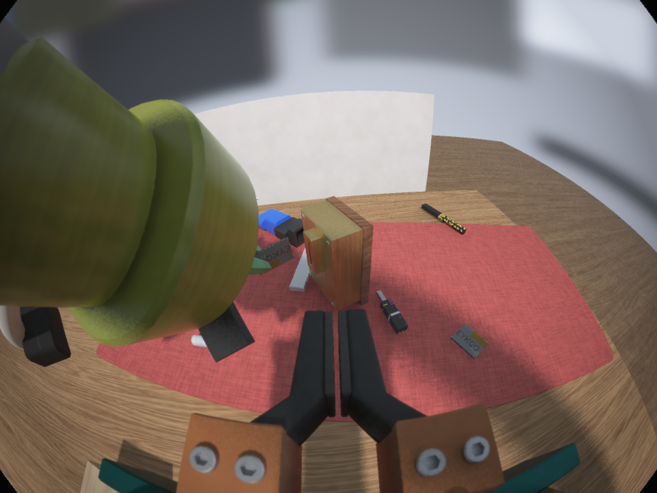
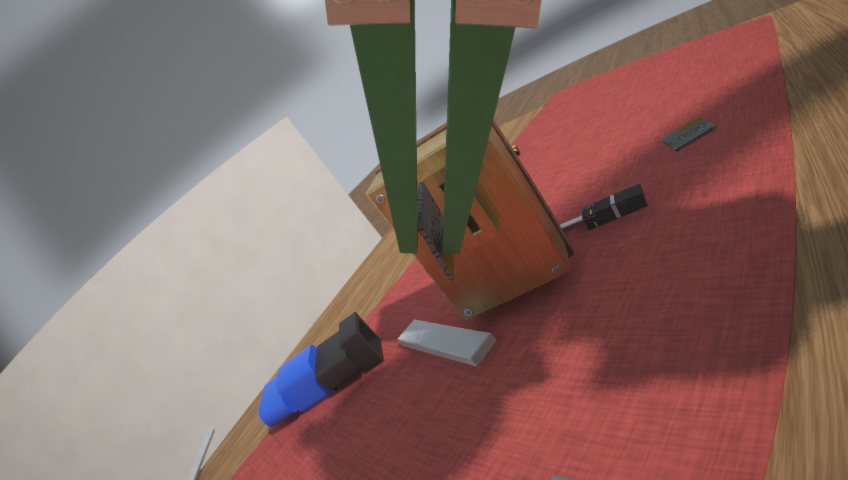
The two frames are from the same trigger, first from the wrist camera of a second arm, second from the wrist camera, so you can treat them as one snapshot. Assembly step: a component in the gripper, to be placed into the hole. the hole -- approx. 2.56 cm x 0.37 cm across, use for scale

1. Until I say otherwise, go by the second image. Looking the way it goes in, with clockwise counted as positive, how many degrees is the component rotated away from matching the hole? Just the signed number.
+8
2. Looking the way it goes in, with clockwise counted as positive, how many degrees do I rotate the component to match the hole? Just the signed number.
-8
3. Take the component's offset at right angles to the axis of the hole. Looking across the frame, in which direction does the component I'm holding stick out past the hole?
To the left.
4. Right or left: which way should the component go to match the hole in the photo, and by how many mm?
Right, 9.7 mm
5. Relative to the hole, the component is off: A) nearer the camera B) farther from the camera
A
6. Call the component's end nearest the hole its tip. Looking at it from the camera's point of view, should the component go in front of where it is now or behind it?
behind
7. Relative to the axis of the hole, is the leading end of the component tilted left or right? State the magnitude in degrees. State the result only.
Left, 7°
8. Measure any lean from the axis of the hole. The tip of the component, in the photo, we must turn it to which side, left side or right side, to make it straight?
right
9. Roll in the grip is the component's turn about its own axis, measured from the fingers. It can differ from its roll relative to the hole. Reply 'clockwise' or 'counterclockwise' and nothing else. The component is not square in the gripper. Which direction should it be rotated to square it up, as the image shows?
clockwise
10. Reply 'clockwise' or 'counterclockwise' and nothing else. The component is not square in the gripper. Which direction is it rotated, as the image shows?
counterclockwise
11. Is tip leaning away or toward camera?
toward
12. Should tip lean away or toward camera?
away
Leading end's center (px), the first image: (290, 247)
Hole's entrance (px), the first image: (309, 253)
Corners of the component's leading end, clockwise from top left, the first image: (287, 236), (288, 238), (293, 258), (292, 256)
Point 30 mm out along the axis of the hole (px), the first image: (276, 266)
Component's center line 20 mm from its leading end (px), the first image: (268, 259)
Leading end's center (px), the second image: (435, 207)
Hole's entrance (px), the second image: (460, 209)
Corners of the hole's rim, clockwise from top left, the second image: (439, 186), (446, 182), (480, 230), (473, 234)
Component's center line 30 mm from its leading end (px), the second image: (435, 250)
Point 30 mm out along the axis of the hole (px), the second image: (454, 244)
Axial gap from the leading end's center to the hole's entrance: 14.3 mm
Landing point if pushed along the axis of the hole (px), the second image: (439, 192)
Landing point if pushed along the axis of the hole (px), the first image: (306, 242)
